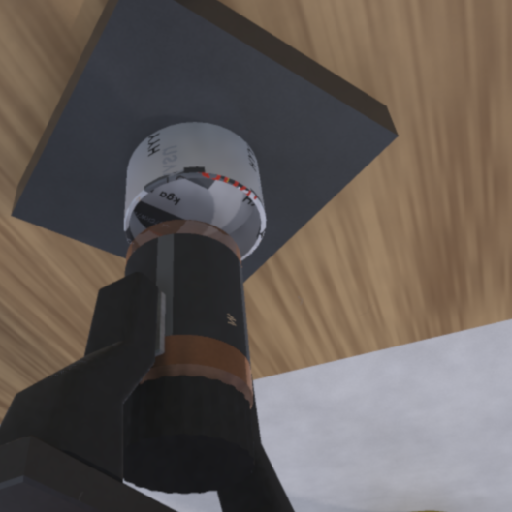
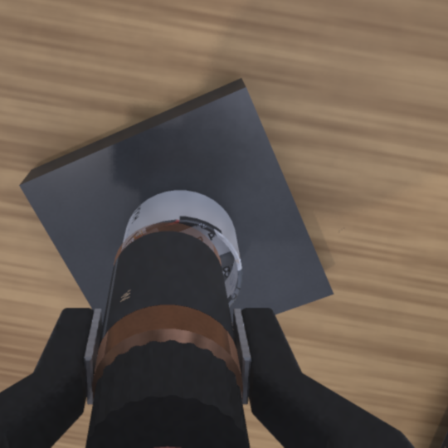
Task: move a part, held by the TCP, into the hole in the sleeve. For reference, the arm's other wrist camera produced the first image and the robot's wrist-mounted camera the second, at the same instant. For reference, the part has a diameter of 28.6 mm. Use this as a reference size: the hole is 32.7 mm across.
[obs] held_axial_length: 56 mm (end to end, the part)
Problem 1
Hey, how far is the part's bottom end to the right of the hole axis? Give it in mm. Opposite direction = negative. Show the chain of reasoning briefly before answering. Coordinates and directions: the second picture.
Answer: Leading end at [167, 266], hole at [179, 276]
Gap along the axis ≈ 3.6 mm
Pushed straight in, it lands at [168, 258]
Its miss has a component of 12.2 px left
Scale that way ≈ 3.61 px/mm
Offset = 12.2 / 3.61 = 3.4 mm
So: -3.4

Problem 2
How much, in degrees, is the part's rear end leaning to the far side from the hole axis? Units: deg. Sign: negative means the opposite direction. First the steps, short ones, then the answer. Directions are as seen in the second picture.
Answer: If it were straight, the part would be seen about 33° from end-on
It's seen about 33° from end-on
Its rear end leans 33 - 33 = 0°
So: 0

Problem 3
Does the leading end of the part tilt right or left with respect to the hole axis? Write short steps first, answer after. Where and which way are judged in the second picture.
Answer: Leading end at [167, 266]
50 mm back along its center line: [167, 429]
If it were straight, that would be at [157, 428]
The difference has a component of 10.6 px right
At about 5.77 px/mm, that's 10.6 / 5.77 = 1.8 mm
Its rear end leans asin(1.8 / 50) = 2° that way, so its leading end points left
So: Left

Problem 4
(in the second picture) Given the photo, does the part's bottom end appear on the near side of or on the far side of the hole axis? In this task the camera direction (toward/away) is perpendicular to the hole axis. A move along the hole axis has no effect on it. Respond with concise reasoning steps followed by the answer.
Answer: The second picture: leading end at [167, 266], hole at [179, 276]
The first picture: leading end at [183, 256], hole at [194, 229]
Let g be the gap along the axis, d the offset away from the second picture's camera, and s the offset to the right in the second picture
s ≈ -3.4 mm
In the second picture it looks -2.6 mm out along the axis: 0.56 g + 0.83 d + 0.02 s = -2.6
In the first picture it looks 6.6 mm out along the axis: 0.71 g - 0.35 d - 0.62 s = 6.6
Solving: g = 3.6 mm, d = -5.5 mm
So: Near side

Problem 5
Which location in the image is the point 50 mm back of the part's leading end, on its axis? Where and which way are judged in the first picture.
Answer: [183, 438]

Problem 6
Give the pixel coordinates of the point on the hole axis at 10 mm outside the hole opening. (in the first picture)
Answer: [196, 259]

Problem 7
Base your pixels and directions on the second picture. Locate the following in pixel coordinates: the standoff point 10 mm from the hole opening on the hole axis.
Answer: [178, 299]

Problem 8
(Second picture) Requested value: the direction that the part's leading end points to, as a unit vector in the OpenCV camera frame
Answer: [0.00, -0.30, 0.95]

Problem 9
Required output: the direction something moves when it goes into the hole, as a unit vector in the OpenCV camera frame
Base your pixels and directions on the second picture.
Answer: [0.04, -0.30, 0.95]

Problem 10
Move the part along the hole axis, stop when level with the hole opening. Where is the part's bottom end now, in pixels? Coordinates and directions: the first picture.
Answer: [183, 246]
